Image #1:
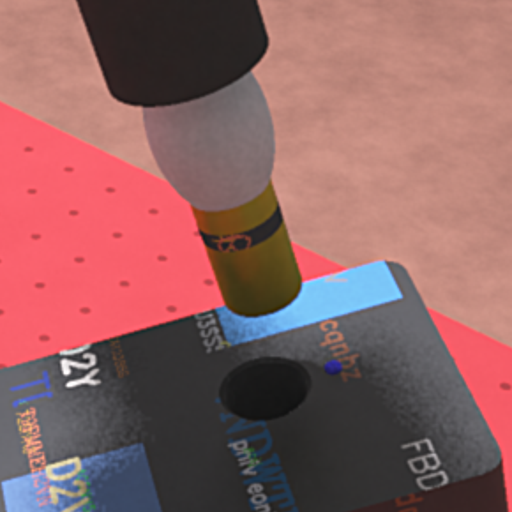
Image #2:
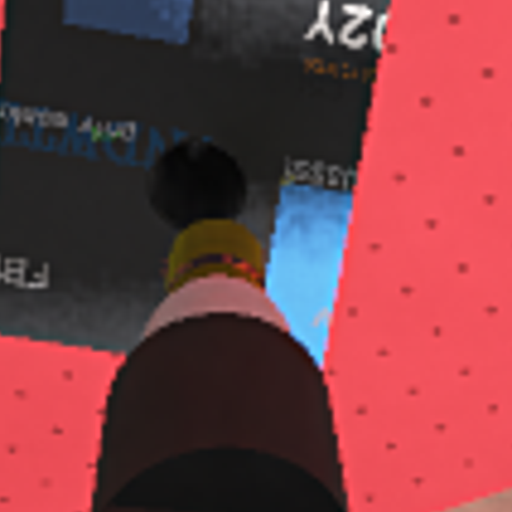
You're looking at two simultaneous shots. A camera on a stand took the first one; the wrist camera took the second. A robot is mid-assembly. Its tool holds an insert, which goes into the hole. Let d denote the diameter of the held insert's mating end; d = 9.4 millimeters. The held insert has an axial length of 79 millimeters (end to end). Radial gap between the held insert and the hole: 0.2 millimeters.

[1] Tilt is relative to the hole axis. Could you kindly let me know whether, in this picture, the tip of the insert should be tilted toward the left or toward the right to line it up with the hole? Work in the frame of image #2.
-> The tip should be tilted toward the right.
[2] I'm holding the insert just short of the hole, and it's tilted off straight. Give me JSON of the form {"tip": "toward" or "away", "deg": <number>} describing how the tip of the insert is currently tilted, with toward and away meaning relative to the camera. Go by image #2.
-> {"tip": "away", "deg": 5}
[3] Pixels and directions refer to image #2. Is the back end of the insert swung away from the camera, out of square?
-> No
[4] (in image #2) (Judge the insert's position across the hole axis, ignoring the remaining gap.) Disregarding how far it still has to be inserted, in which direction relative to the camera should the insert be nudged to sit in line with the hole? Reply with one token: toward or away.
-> toward
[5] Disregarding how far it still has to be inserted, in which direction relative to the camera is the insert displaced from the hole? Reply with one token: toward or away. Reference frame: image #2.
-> away
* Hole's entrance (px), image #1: [265, 388]
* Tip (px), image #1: [263, 293]
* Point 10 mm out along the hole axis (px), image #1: [250, 323]
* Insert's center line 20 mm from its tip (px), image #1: [215, 147]
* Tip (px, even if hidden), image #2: [216, 260]
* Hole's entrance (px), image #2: [197, 187]
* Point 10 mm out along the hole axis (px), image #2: [185, 227]
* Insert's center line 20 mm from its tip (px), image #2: [217, 352]
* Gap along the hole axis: 10.8 mm
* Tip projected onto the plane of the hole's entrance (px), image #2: [227, 215]
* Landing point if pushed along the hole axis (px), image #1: [279, 362]
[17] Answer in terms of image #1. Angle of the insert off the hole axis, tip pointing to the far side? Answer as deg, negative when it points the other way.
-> -5
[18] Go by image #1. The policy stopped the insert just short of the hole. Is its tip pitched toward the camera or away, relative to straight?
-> Its tip is pitched toward the camera.
